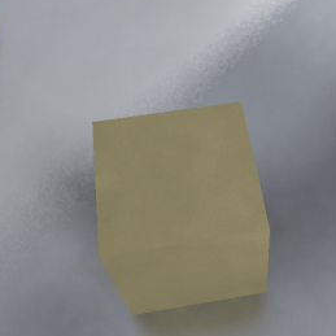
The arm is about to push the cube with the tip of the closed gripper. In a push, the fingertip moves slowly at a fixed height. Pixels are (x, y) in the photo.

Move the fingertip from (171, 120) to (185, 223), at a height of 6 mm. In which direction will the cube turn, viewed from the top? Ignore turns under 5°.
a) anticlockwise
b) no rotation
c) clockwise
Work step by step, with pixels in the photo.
In the photo, it goes mostly down.
The center of mass is at (184, 212). Projected to the push's height, it's at (189, 236).
The push's line passes through the center of mass.
Pushing down, through the center of mass, slides it with almost no turn.
Answer: b
